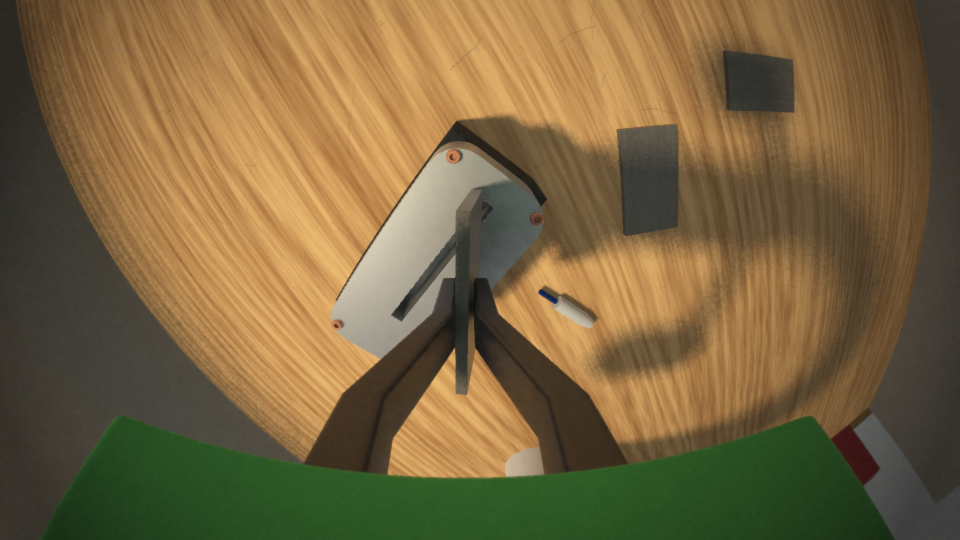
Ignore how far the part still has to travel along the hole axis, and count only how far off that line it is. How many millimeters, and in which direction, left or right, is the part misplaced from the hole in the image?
14 mm, right
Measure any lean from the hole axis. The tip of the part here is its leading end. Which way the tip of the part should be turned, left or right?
It should be turned to the left.
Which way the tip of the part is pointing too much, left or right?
It points too much to the right.
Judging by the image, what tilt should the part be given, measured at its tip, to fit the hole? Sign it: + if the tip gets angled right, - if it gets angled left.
-7.1°
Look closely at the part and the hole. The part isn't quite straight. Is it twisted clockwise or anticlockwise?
anticlockwise
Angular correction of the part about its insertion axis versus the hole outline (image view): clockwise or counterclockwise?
clockwise
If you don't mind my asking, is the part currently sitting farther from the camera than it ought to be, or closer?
closer
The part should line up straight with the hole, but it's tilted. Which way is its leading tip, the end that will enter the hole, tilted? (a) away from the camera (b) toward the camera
a
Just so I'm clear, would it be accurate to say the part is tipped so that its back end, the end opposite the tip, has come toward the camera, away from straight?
Yes
